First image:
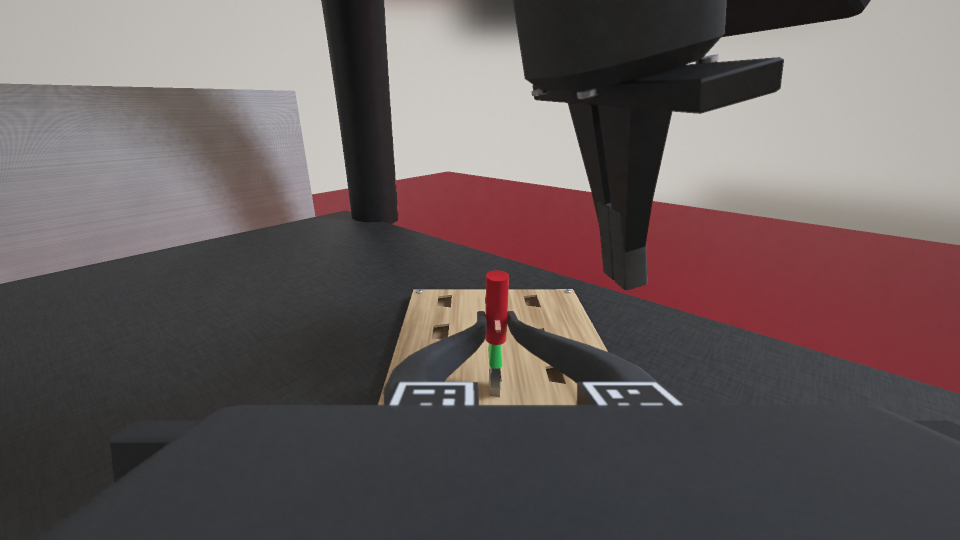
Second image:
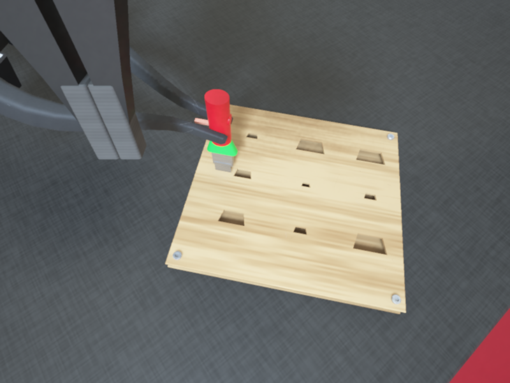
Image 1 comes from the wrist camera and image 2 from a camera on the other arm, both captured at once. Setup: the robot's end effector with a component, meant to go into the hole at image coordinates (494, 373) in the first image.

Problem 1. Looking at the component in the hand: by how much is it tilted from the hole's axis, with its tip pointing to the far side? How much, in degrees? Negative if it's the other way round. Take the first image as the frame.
0
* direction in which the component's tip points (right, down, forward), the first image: [0.00, 0.92, 0.39]
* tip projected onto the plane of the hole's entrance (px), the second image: (224, 168)
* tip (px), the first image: (494, 390)
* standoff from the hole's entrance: 0 mm
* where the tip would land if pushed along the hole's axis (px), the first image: (494, 390)
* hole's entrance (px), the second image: (243, 173)
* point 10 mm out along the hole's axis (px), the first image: (495, 358)
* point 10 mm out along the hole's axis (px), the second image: (243, 164)
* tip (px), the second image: (224, 168)

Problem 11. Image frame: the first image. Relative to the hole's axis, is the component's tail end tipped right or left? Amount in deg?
0°

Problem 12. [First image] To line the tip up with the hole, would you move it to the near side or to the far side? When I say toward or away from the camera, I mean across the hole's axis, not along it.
far side

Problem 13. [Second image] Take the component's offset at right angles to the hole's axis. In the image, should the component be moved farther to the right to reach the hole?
Yes

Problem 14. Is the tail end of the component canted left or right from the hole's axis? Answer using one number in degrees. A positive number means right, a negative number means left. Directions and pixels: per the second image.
0

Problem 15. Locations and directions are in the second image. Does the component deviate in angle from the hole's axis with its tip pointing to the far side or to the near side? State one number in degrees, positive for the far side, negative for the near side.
0

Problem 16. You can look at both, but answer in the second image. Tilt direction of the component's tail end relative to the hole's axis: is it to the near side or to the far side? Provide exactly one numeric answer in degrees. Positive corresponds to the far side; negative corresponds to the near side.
0
